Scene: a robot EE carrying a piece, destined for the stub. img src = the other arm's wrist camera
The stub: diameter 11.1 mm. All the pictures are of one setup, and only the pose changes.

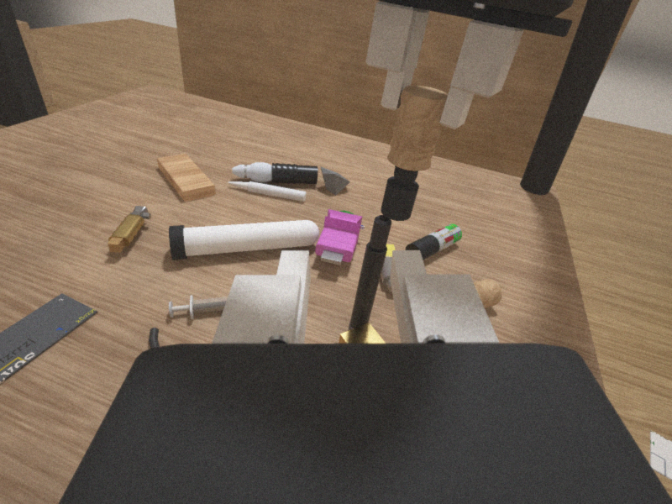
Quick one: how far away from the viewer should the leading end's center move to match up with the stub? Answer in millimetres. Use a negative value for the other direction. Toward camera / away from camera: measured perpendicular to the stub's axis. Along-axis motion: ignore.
-4.0
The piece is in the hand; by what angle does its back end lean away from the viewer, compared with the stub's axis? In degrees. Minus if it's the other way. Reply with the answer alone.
0.0
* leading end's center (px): [395, 212]
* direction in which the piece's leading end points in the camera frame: [-0.12, 0.78, 0.61]

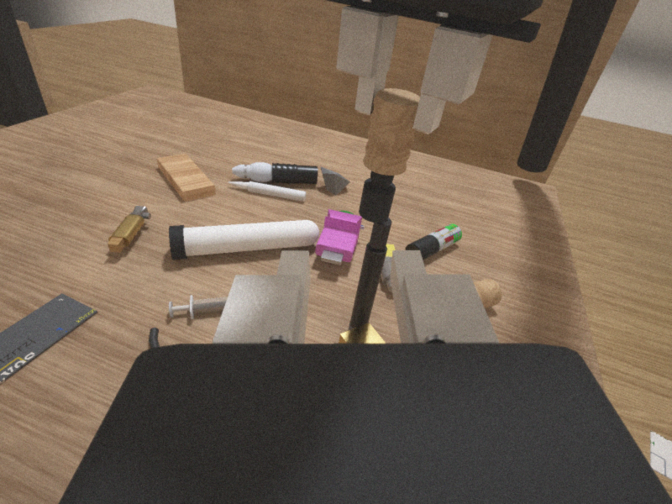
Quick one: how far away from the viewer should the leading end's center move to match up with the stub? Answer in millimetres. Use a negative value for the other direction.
-1.2
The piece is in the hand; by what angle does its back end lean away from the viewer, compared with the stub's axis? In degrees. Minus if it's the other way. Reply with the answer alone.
-3.6
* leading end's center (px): [373, 213]
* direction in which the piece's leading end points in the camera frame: [-0.11, 0.74, 0.66]
